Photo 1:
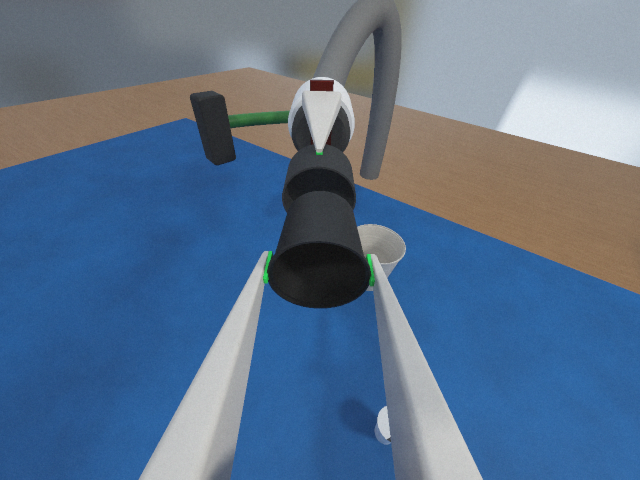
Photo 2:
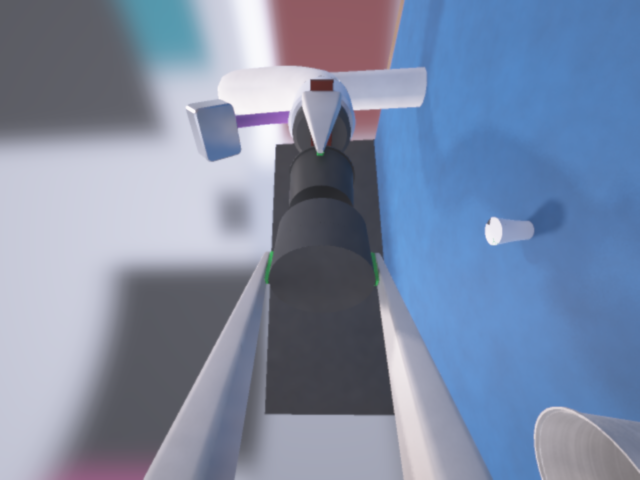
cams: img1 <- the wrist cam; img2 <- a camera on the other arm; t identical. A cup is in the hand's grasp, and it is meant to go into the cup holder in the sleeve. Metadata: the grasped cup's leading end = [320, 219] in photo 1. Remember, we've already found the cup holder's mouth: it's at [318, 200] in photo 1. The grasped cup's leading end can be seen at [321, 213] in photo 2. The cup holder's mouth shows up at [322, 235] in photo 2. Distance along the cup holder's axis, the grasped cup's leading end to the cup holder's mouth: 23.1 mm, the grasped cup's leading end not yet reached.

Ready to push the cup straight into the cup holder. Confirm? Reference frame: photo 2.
Yes. It's lined up and straight, so guide it straight in.
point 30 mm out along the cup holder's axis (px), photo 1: [317, 228]
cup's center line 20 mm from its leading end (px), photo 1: [319, 241]
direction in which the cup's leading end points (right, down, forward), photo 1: [0.02, -0.67, 0.74]
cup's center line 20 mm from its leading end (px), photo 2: [321, 196]
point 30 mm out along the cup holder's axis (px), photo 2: [322, 205]
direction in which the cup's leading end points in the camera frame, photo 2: [-0.02, 0.67, -0.74]
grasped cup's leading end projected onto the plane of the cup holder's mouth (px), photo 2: [320, 236]
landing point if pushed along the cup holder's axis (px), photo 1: [321, 199]
